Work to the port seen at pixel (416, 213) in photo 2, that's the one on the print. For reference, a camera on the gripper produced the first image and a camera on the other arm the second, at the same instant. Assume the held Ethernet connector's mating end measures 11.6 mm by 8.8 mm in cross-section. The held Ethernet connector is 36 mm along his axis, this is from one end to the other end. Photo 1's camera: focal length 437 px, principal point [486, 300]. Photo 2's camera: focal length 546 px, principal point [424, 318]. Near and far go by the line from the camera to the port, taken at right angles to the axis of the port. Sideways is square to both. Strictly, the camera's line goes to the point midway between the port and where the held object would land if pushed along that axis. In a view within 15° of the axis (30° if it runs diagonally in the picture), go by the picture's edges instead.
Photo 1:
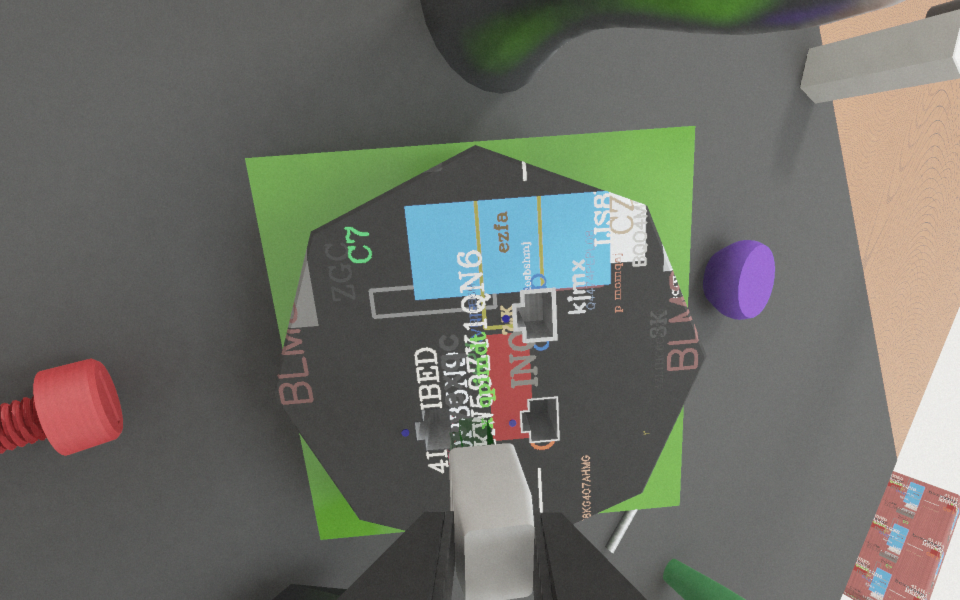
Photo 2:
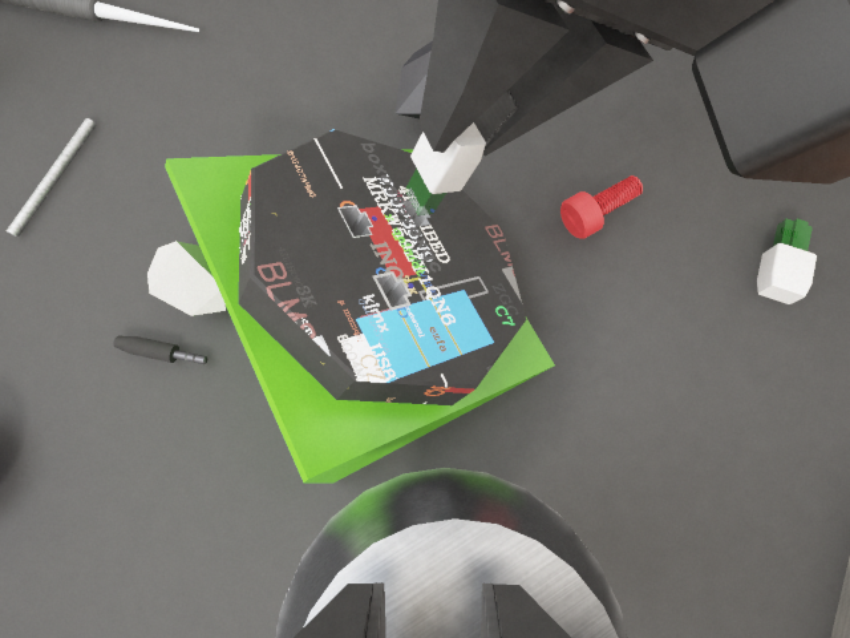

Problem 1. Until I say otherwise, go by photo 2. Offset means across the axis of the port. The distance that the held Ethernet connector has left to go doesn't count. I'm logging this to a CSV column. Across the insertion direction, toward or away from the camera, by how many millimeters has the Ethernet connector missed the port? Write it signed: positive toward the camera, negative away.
10.7
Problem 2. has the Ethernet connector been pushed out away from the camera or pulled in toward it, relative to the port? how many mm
pulled in toward the camera, 10.7 mm
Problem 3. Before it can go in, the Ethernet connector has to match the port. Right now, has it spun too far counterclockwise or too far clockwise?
clockwise
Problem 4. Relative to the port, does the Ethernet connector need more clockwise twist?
No.
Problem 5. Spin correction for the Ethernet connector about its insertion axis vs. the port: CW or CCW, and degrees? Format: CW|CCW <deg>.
CCW 4
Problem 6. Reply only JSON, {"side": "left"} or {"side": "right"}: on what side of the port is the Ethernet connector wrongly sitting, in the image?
{"side": "left"}
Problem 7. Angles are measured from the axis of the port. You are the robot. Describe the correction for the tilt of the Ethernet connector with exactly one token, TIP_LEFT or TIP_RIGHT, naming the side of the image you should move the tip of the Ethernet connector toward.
TIP_LEFT
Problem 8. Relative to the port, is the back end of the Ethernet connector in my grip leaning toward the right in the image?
No
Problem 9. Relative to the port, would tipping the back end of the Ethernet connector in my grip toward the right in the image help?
Yes
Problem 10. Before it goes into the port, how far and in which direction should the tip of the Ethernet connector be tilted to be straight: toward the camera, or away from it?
4° toward the camera
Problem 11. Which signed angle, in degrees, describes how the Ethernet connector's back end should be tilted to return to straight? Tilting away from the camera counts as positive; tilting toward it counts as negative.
+4°
